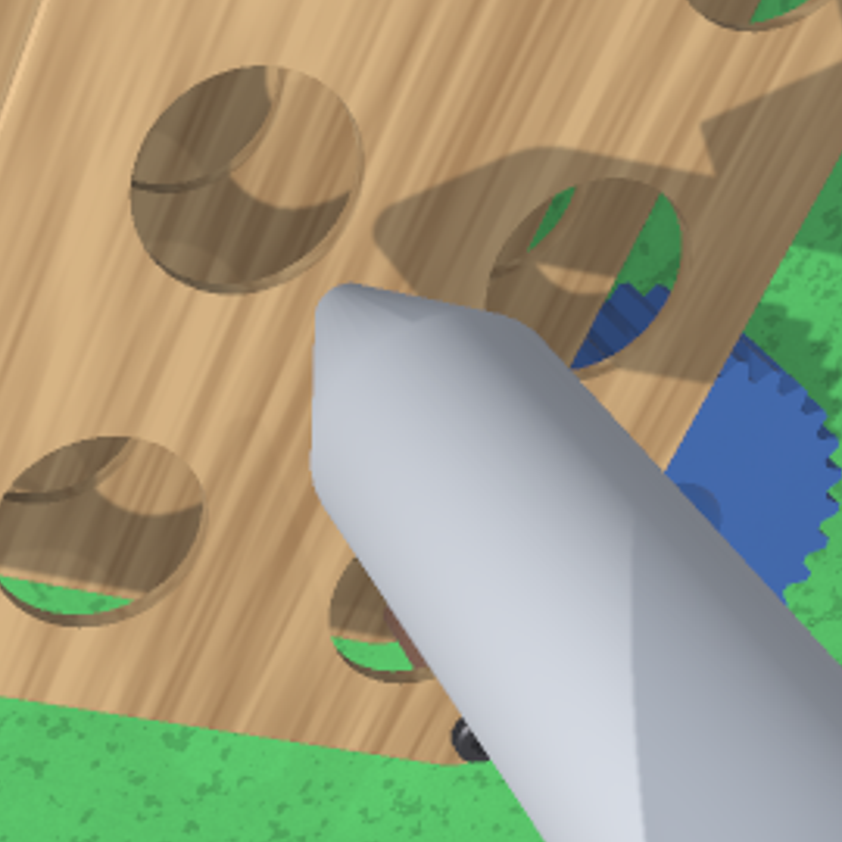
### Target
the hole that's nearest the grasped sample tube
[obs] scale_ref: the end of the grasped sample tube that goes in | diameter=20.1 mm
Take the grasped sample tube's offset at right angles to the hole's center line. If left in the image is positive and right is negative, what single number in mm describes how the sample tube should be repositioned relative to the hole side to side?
+2 mm
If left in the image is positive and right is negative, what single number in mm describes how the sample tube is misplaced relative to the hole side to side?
-2 mm
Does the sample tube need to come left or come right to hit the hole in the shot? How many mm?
Left, 2 mm
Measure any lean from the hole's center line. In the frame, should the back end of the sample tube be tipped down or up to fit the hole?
up
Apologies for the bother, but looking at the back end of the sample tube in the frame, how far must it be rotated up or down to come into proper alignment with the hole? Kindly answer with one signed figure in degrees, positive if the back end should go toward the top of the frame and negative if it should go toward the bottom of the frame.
+3°
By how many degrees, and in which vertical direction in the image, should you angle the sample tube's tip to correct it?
3° down
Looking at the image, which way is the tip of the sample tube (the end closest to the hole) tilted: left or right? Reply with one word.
left
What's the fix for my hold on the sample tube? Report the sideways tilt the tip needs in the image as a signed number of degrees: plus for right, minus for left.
3°
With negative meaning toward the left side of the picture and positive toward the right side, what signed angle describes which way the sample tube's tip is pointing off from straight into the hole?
-3°
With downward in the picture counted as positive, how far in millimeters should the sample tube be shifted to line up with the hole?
-3 mm
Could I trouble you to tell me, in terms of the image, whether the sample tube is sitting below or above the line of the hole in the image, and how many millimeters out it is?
Below, 3 mm
